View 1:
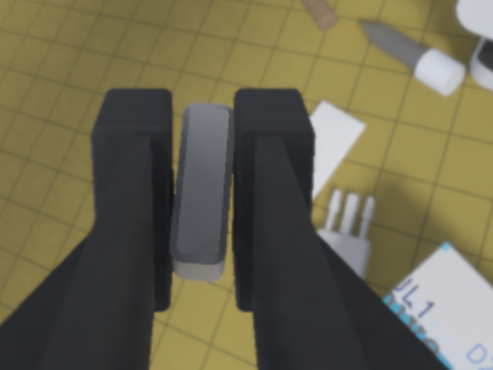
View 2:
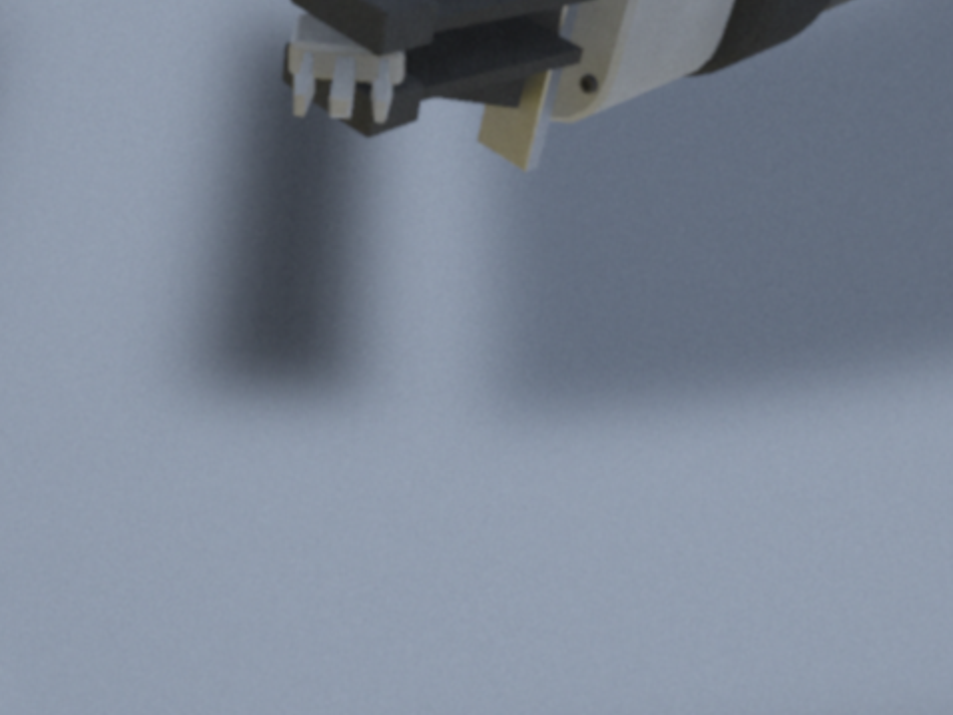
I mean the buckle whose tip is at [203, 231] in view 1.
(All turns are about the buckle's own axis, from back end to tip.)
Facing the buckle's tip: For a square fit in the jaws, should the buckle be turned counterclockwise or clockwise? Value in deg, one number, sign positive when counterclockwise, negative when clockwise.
-5

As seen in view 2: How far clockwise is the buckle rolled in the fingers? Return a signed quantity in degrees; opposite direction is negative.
-5
